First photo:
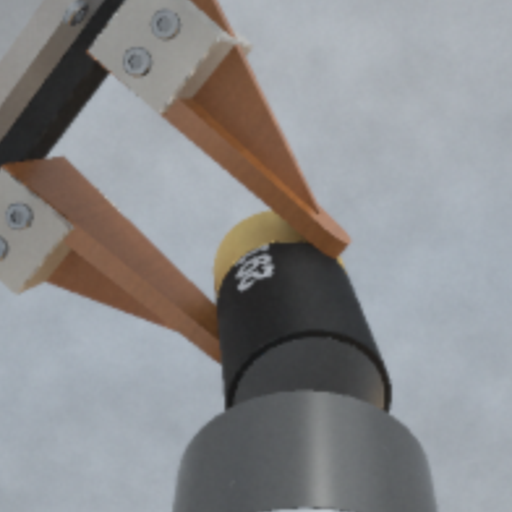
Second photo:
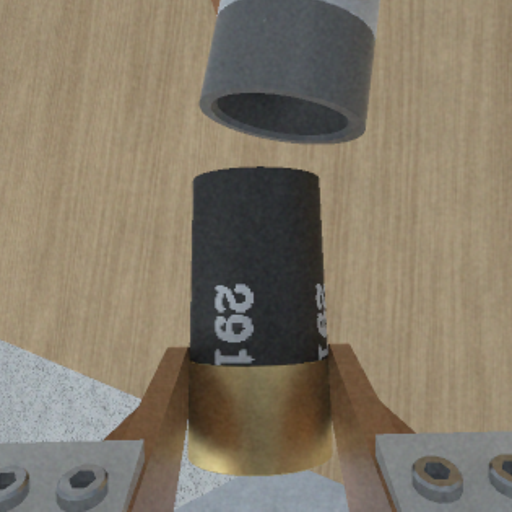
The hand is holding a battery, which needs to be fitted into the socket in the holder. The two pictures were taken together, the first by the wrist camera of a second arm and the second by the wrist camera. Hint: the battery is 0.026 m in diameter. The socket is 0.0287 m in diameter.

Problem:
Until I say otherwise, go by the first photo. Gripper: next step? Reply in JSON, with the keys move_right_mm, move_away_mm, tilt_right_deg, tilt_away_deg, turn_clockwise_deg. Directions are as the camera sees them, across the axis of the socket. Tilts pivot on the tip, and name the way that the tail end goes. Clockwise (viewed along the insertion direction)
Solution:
{"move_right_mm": -1.1, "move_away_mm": 3.3, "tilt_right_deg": 7, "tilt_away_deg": -8, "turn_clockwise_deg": 0}
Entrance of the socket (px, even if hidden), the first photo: [304, 487]
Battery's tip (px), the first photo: [309, 404]
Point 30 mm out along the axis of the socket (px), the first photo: [302, 356]
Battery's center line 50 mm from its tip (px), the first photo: [276, 268]
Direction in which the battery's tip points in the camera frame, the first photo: [0.11, 0.43, -0.90]
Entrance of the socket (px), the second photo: [281, 119]
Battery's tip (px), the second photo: [256, 179]
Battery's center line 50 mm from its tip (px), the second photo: [260, 454]
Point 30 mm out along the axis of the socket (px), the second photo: [258, 261]
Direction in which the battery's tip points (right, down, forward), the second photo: [-0.02, -0.95, 0.30]
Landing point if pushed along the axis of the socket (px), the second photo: [266, 115]
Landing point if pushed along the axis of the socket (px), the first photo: [311, 470]
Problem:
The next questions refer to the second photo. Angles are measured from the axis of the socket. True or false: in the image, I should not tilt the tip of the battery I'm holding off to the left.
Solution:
True
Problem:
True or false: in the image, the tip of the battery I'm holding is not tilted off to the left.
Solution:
False
